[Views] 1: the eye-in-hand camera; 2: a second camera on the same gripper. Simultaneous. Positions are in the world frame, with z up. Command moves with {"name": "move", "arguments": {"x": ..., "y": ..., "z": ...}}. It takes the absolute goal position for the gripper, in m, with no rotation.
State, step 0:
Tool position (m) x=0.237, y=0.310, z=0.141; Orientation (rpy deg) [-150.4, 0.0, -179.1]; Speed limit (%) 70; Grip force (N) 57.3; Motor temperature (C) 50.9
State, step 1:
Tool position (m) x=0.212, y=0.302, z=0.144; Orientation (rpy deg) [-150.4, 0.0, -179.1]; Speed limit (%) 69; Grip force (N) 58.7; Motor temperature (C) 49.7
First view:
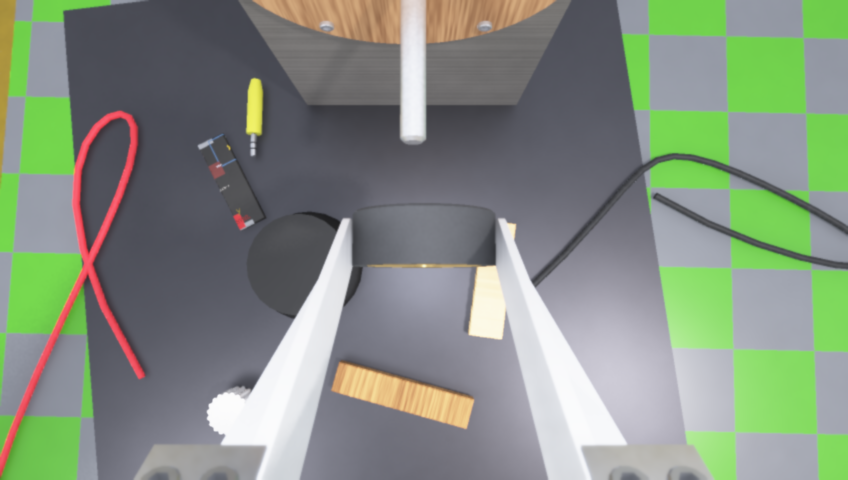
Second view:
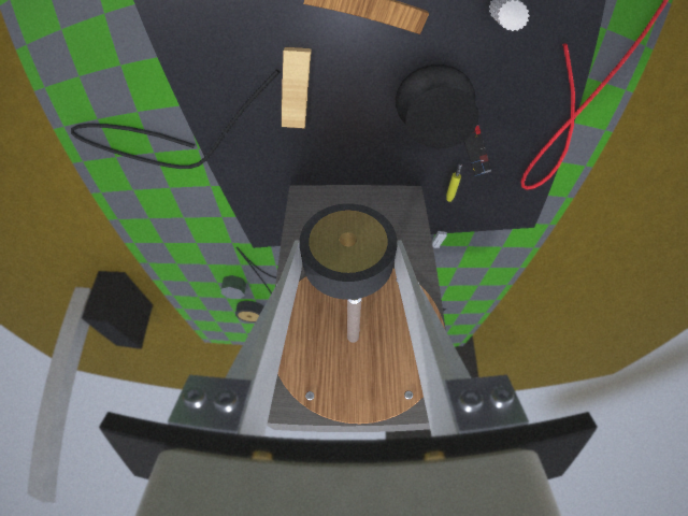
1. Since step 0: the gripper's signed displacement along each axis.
x=-0.025, y=-0.008, z=0.003
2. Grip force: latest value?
58.7 N
